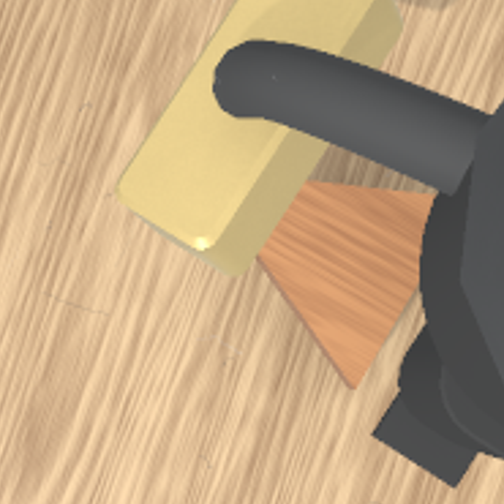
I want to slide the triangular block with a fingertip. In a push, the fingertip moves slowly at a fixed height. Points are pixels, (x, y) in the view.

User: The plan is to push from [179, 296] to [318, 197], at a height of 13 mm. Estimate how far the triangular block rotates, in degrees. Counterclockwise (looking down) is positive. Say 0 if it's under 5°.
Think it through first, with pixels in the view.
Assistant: In the view, it goes mostly right.
The center of mass is at [336, 255].
The push's line passes above the center of mass.
Pushing right, above the center of mass, turns it clockwise.
Answer: -40
